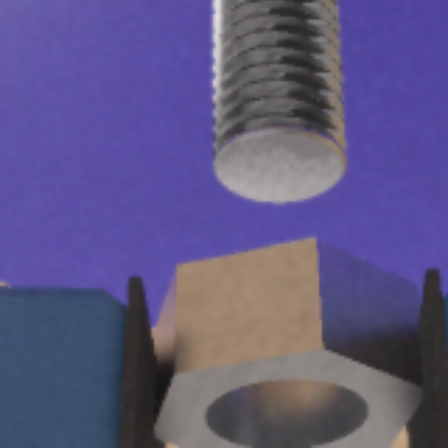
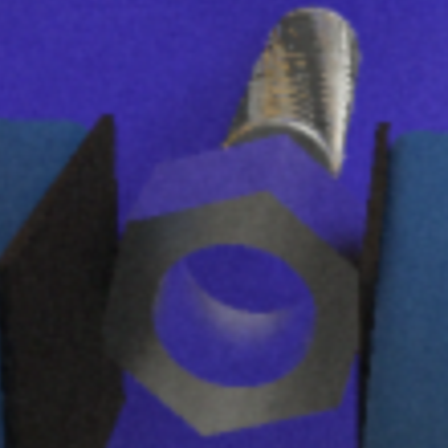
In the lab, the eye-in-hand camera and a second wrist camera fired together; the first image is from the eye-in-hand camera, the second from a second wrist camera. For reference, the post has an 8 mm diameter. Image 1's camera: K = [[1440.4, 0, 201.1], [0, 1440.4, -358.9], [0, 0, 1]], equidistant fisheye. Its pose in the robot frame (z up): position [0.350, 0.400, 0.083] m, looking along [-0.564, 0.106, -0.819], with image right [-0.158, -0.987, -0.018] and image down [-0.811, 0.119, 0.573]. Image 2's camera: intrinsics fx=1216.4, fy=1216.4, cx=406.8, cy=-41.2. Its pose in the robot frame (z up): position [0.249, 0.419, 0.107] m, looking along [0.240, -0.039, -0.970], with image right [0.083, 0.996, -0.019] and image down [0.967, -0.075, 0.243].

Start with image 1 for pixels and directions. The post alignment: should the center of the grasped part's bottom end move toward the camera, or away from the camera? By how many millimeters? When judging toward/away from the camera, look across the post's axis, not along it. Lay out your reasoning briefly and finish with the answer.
Image 1: leading end at (282, 306), post at (280, 169)
Image 2: leading end at (256, 248), post at (276, 176)
Let g be the gap along the axis, d the offset away from image 1's camera, and s the offset to the right in image 1
s ≈ 0.0 mm
In image 1 it looks 7.6 mm out along the axis: 0.83 g + 0.56 d = 7.6
In image 2 it looks 4.1 mm out along the axis: 0.43 g - 0.87 d + 0.24 s = 4.1
Solving: g = 9.3 mm, d = -0.1 mm
Answer: 0.1 mm away

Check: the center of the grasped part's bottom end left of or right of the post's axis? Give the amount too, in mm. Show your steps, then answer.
Leading end at (282, 306), post at (280, 169)
Gap along the axis ≈ 9.3 mm
Pushed straight on, it lands at (279, 168)
Its miss has a component of 0.3 px left
Scale that way ≈ 17.35 px/mm
Offset = 0.3 / 17.35 = 0.0 mm
Answer: 0.0 mm

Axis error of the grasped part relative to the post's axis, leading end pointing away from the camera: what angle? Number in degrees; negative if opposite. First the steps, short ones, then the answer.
If it were straight, the grasped part would be seen about 61° from end-on
It's seen about 59° from end-on
Its tail end leans 61 - 59 = 2° toward the camera, so its leading end points away from the camera
Answer: 2
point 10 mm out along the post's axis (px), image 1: (283, 319)
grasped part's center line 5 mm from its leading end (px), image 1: (285, 386)
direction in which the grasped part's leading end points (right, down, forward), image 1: [0.00, -0.54, 0.84]
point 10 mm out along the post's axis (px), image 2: (253, 252)
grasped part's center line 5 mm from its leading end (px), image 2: (240, 297)
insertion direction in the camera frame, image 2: [0.02, -0.24, 0.97]
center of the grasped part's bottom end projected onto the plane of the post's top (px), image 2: (276, 178)

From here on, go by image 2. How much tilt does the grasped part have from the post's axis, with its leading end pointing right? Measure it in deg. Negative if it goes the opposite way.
0

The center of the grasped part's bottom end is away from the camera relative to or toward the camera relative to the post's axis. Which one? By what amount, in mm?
0.1 mm away
